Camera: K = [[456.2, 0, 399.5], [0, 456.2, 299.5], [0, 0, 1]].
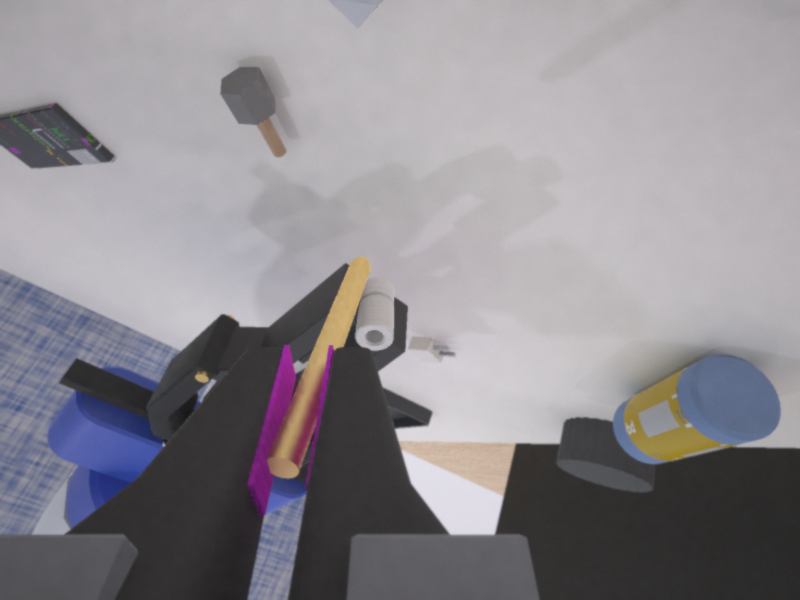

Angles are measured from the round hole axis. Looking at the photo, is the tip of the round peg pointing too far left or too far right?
It's pointing too far right.
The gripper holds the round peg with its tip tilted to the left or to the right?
The tip is tilted to the right.
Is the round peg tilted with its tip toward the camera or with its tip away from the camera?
It's tilted 3° with its tip away from the camera.
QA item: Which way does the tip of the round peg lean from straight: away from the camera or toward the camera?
The tip leans 3° away from the camera.
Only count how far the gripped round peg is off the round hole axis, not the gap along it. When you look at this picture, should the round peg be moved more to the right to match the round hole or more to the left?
right
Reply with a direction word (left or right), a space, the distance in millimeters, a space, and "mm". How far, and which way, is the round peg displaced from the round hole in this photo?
left 5 mm
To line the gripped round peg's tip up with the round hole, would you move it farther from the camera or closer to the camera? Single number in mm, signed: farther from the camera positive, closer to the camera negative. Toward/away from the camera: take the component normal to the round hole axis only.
30
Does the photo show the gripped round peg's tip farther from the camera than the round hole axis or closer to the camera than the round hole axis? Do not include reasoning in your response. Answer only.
Closer
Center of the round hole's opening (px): (374, 338)
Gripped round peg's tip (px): (363, 260)
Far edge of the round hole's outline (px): (373, 344)
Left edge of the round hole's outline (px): (365, 337)
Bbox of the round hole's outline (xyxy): [365, 331, 383, 344]
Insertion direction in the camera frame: [0.00, -0.64, 0.76]
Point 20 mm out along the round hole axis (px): (371, 391)
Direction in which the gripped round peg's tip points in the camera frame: [0.14, -0.59, 0.80]
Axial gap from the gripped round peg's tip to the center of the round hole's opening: 3 mm
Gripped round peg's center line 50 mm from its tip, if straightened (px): (344, 436)
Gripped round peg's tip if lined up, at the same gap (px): (373, 346)
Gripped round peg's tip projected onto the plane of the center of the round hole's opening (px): (363, 252)
